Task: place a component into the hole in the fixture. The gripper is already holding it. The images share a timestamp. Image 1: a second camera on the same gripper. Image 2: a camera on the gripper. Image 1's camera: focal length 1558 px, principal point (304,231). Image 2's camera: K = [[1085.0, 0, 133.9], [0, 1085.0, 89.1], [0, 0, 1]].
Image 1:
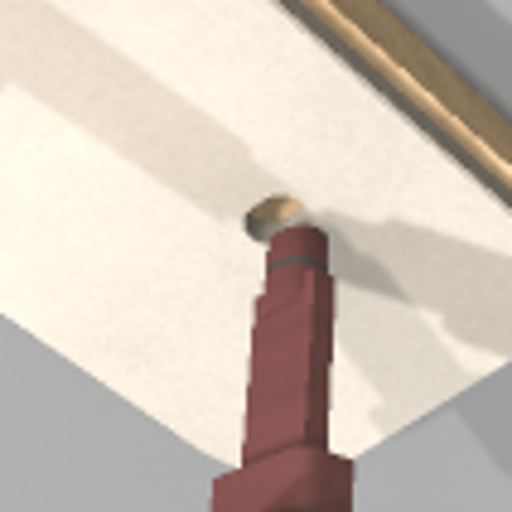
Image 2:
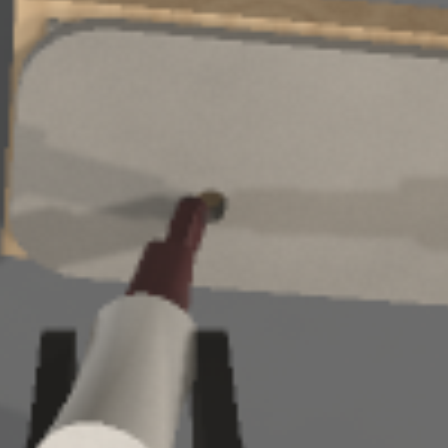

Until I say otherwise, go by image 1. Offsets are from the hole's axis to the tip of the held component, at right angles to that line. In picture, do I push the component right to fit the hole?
No
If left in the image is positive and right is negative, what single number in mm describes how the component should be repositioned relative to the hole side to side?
+2 mm
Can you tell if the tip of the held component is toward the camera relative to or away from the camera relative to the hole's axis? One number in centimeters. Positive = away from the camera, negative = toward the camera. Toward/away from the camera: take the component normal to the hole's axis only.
+0.1
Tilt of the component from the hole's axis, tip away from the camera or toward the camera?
toward
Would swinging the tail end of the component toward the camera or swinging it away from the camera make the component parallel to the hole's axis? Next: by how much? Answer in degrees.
20° toward
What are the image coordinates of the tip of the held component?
(298,239)
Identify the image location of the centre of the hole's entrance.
(275,220)
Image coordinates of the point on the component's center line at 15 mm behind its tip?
(288,384)
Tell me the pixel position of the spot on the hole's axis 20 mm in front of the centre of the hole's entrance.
(263,369)
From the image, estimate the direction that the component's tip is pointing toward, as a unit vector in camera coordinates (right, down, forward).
[0.06, -0.86, 0.50]
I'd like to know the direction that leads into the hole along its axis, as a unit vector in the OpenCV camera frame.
[0.04, -0.64, 0.77]
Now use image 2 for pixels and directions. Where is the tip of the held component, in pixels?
(192,214)
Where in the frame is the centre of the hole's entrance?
(209,207)
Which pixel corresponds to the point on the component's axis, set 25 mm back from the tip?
(163,295)
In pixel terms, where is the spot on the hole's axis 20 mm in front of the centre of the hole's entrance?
(218,305)
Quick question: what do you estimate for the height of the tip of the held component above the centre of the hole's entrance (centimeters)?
0.1
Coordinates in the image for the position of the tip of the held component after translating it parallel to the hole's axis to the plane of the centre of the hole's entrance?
(191,209)
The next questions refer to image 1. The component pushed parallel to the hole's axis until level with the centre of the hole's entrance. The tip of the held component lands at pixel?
(299,232)
